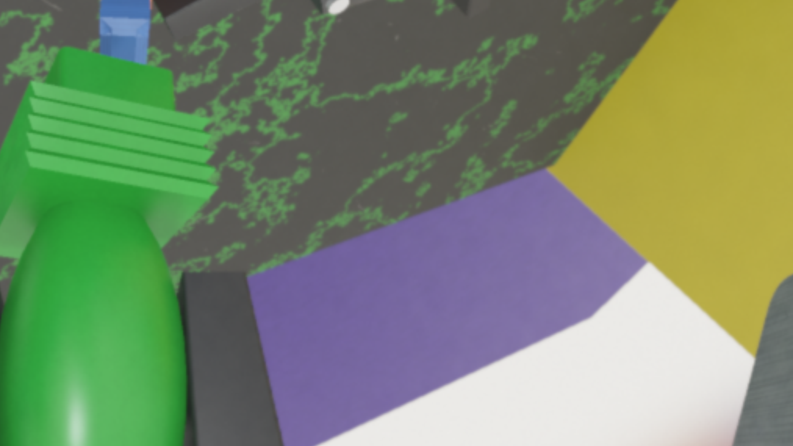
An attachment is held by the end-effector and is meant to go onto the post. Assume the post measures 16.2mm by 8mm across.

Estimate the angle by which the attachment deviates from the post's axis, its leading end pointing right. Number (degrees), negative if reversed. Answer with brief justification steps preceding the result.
Leading end at (91, 106)
30 mm back along its center line: (89, 282)
If it were straight, that would be at (76, 284)
The difference has a component of 12.4 px right
At about 7.26 px/mm, that's 12.4 / 7.26 = 1.7 mm
Its rear end leans asin(1.7 / 30) = 3° that way, so its leading end points left
=> -3
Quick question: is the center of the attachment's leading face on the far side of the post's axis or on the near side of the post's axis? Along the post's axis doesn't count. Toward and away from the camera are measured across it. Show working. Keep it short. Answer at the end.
Leading end at (91, 106), post at (122, 59)
Gap along the axis ≈ 8.3 mm
Pushed straight on, it lands at (94, 66)
Its miss has a component of 8.8 px to the far side
Scale that way ≈ 3.69 px/mm
Offset = 8.8 / 3.69 = 2.4 mm
=> Far side
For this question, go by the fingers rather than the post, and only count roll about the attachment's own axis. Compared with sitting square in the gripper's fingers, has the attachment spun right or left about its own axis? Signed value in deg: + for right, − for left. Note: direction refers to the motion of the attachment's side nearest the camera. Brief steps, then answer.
Across its leading end, its midline runs from (37, 95) to (143, 117)
Square in the fingers, that would run from (35, 106) to (147, 106)
So it's rolled about 19° right
=> +19
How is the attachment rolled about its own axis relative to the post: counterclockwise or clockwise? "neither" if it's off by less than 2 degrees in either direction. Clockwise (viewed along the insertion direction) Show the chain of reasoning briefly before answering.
Across its leading end, its midline runs from (37, 95) to (143, 117)
Matched to the post, that would run from (35, 106) to (147, 106)
So it's rolled about 19° clockwise
=> Clockwise
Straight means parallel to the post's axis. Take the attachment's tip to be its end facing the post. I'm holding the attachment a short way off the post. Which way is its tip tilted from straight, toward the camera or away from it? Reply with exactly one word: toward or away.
away
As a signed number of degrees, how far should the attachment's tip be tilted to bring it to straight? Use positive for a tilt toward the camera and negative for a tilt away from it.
+2°
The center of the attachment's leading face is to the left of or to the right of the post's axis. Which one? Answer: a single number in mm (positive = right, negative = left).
-4.7
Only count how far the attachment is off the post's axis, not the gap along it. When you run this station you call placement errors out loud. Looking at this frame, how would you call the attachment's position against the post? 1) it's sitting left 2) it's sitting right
1
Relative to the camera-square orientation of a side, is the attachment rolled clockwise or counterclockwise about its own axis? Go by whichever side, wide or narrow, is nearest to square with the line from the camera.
Clockwise
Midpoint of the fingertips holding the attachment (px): (89, 292)
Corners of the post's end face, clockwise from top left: (100, 27), (148, 29), (143, 88), (100, 86)
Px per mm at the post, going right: 6.0
